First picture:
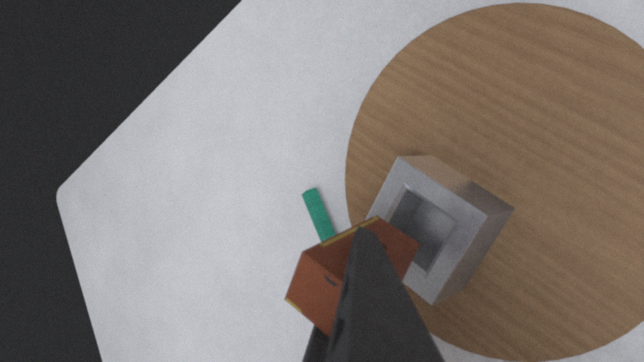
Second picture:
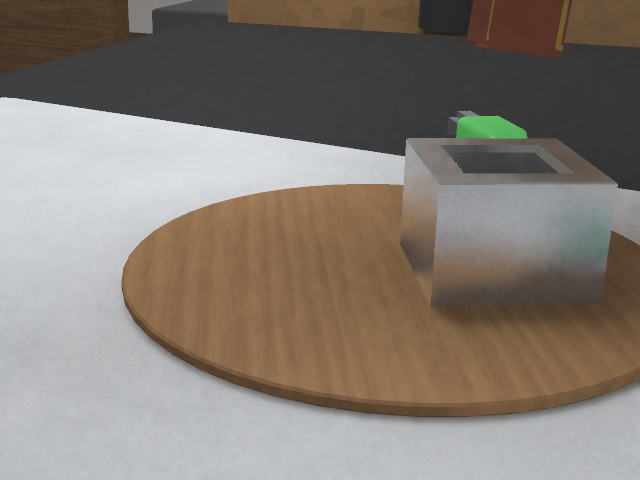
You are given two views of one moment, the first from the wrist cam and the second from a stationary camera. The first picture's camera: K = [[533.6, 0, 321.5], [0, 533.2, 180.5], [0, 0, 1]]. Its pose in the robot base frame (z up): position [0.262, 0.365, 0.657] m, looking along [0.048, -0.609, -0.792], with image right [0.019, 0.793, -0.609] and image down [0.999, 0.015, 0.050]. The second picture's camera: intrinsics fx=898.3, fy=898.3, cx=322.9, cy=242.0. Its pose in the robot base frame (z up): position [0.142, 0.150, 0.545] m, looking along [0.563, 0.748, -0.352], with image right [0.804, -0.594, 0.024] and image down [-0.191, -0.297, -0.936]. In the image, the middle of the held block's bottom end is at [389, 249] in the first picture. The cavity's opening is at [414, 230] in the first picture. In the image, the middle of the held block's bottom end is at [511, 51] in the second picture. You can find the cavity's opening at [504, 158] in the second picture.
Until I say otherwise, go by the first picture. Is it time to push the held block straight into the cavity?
No. Swing the held block's rear end 8° toward the top of the picture, pivoting on its tip. Shift the held block 3.8 mm toward the top of the picture and 2.3 mm away from the viewer. Then guide it straight in.

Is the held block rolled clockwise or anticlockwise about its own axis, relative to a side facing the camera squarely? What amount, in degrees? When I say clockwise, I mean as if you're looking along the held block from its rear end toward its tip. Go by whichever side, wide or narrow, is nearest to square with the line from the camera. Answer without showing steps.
28° anticlockwise

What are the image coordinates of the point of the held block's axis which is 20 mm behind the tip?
[354, 271]

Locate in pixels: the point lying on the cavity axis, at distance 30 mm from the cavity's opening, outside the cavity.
[366, 242]

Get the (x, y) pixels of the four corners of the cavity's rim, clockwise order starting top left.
[404, 188], [453, 222], [424, 272], [378, 237]

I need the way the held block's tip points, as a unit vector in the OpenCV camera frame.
[0.59, -0.20, 0.79]

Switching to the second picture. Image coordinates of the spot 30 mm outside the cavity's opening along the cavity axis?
[517, 19]

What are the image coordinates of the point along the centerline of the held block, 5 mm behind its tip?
[516, 27]

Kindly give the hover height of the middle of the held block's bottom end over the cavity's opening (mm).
22.7

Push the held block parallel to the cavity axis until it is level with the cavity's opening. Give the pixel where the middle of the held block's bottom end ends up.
[501, 153]

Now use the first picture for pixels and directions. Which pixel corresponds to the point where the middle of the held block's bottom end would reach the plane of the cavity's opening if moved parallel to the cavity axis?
[423, 239]
